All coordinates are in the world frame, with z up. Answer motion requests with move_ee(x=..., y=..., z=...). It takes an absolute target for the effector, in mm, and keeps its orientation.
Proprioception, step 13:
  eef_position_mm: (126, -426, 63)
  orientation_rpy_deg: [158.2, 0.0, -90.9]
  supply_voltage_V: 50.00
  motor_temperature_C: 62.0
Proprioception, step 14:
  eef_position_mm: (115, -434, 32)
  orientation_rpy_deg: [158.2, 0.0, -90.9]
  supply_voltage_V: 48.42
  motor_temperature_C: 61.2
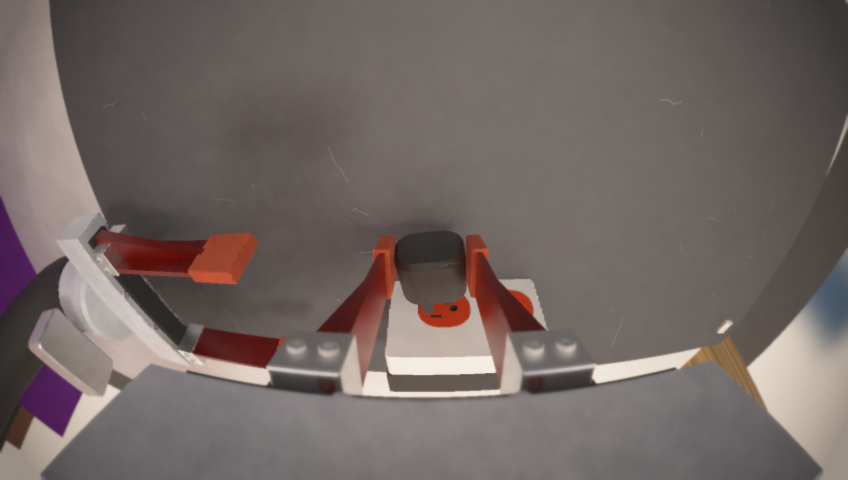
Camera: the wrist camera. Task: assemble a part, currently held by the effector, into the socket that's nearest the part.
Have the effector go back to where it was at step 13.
move_ee(x=126, y=-426, z=63)
